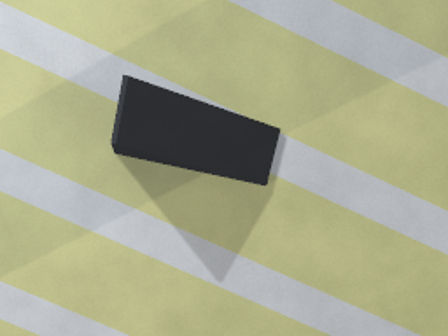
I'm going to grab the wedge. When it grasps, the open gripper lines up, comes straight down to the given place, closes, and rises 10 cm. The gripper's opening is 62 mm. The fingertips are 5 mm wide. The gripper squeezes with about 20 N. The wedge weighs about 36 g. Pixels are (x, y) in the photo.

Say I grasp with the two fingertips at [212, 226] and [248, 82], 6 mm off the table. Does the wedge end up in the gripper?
Yes
